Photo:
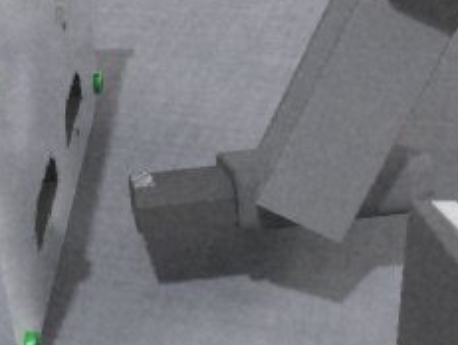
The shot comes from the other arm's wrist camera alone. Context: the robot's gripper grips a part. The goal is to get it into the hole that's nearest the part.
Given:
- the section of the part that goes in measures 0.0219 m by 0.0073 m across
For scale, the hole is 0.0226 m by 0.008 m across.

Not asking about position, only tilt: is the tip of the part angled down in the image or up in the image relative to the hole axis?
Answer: Down

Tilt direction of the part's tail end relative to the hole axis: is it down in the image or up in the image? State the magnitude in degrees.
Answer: Up, 6°

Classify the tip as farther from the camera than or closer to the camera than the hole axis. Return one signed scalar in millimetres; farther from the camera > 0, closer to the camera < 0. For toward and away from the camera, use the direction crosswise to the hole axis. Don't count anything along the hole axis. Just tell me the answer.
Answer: -1.5

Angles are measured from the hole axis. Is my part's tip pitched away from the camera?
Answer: No.

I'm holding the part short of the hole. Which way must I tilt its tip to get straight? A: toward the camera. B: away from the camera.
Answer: B

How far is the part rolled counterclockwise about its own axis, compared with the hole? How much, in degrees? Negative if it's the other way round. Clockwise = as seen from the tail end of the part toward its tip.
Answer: -23

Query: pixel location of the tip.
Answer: (132,201)

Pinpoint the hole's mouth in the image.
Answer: (46,197)

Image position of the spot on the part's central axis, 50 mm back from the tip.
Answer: (403,170)

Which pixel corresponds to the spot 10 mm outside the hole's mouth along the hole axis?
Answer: (100,196)

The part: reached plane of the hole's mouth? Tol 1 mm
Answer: No

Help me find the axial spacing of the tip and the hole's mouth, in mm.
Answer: 16.1 mm

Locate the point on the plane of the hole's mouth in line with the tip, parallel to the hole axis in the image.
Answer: (44,202)

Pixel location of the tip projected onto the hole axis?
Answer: (133,196)

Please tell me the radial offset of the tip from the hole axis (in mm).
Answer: 1.8 mm
